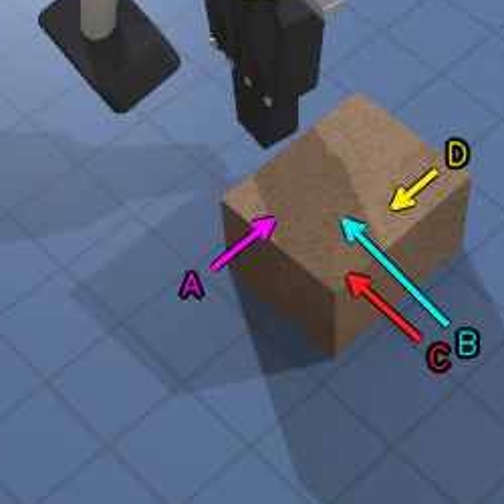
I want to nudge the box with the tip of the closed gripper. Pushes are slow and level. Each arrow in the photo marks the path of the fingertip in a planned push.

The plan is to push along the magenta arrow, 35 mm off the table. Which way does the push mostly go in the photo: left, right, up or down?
right

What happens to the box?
It slides, and turns clockwise by about 15° (seen from above).
